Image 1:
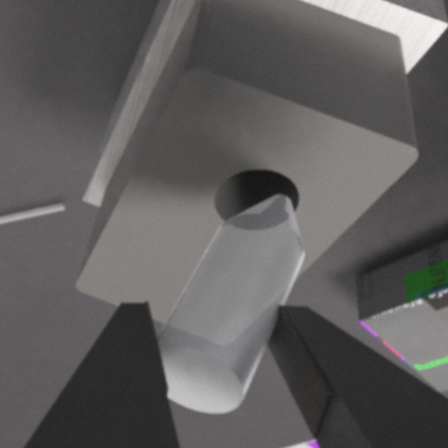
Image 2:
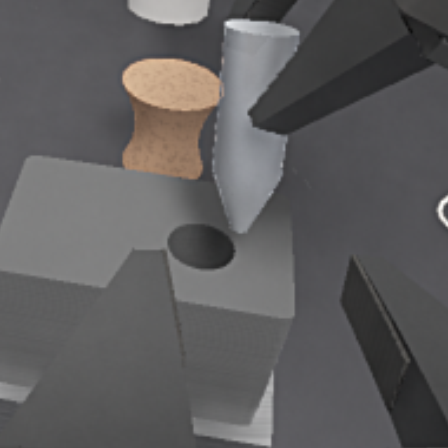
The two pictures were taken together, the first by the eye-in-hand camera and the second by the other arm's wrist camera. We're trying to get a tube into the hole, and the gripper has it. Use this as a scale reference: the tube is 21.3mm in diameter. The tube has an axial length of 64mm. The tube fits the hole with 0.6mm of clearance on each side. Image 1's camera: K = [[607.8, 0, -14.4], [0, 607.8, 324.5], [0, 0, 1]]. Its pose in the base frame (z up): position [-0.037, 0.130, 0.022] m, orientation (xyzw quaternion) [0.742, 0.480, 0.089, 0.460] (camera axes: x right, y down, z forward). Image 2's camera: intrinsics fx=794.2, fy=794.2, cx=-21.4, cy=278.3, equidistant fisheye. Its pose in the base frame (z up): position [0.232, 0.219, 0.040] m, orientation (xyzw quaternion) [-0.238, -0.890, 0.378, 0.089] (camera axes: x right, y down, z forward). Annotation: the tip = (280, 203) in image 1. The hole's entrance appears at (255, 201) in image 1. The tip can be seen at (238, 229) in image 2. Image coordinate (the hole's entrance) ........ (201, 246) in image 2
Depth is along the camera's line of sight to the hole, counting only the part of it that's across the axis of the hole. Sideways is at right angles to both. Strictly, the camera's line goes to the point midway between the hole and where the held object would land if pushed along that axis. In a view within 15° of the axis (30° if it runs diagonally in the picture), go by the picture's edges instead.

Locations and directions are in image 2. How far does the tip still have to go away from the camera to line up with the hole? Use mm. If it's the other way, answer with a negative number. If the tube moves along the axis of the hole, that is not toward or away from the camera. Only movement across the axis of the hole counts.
0

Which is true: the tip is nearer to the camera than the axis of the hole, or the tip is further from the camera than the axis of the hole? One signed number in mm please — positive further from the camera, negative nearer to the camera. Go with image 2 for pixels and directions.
0

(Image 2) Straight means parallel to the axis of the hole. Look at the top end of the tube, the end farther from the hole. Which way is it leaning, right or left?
Left

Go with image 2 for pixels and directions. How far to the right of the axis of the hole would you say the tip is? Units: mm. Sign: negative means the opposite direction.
10

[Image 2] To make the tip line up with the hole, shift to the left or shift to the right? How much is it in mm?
10 mm left

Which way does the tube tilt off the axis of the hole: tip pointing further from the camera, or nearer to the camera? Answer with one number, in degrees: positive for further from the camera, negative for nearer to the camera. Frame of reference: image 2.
-13

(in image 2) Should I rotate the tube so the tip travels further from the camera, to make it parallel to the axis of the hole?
Yes
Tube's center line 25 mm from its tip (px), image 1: (249, 263)
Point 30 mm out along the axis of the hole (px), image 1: (248, 276)
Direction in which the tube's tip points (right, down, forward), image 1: [0.53, -0.69, 0.49]
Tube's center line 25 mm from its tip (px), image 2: (248, 154)
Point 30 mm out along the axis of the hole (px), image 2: (217, 171)
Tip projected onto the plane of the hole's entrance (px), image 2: (232, 254)
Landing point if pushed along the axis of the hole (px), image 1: (281, 177)

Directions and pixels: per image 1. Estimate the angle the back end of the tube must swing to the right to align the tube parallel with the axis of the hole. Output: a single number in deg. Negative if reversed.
14

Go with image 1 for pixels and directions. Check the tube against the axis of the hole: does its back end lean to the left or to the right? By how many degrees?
14° left
